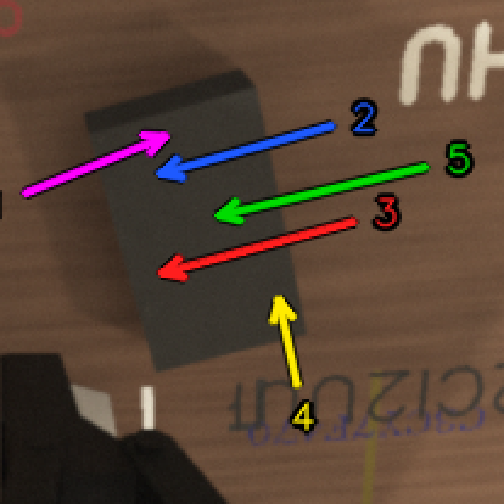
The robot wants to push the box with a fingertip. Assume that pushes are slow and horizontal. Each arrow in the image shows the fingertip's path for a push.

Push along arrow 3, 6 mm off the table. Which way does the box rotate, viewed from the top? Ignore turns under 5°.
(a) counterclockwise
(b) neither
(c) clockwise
c
